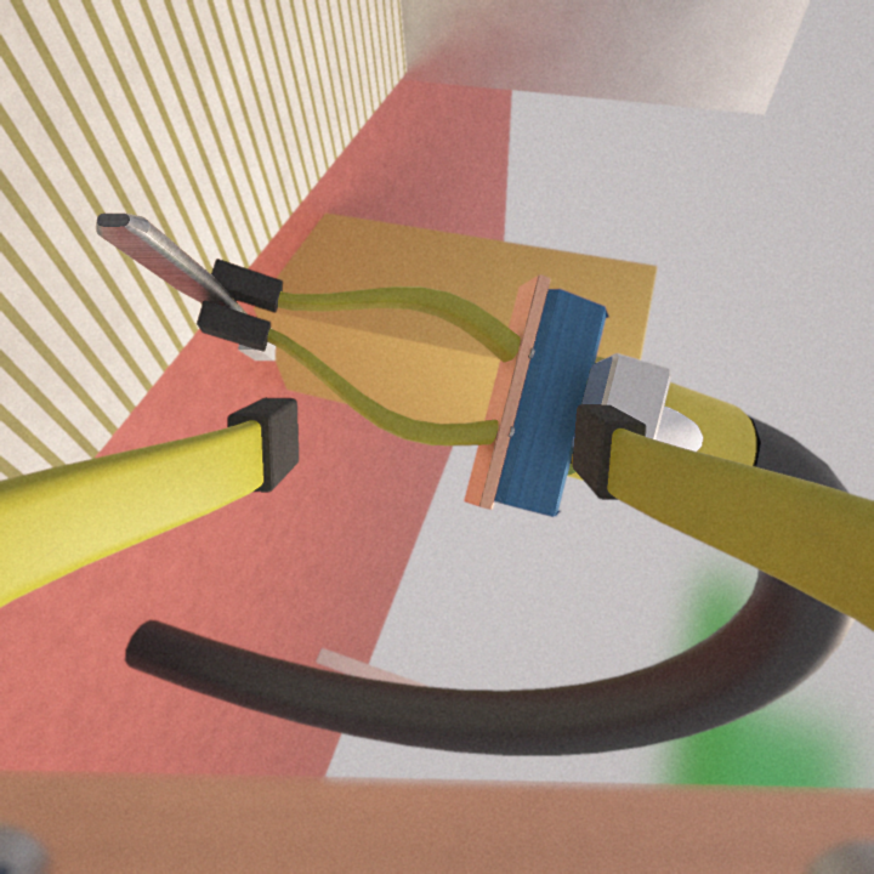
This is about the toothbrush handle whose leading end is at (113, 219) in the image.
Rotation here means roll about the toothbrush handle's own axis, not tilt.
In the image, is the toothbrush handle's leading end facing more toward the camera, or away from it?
Toward
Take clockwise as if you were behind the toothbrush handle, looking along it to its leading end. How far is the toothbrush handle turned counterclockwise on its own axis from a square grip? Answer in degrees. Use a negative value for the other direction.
-14.0
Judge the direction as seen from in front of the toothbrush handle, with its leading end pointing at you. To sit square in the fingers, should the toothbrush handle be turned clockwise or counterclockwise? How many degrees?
14.0° clockwise
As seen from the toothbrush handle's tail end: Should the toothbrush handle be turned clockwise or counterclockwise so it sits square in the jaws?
Counterclockwise
